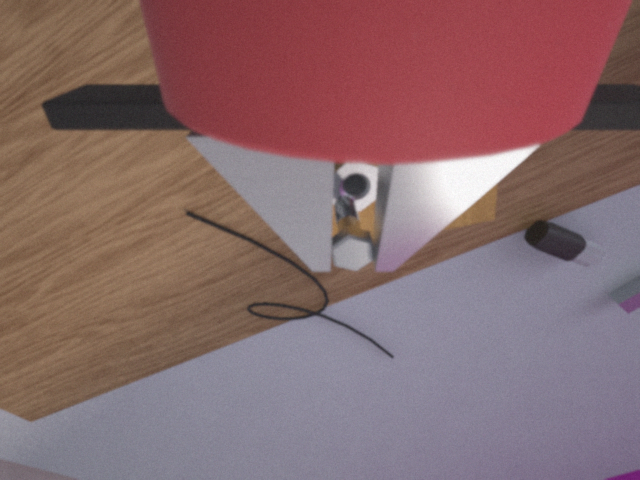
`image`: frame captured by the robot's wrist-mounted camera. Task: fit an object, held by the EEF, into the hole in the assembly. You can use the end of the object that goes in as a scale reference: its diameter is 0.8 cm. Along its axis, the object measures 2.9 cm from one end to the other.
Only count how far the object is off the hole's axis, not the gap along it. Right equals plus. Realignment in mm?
4.8 mm
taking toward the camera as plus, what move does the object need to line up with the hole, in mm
+3.8 mm
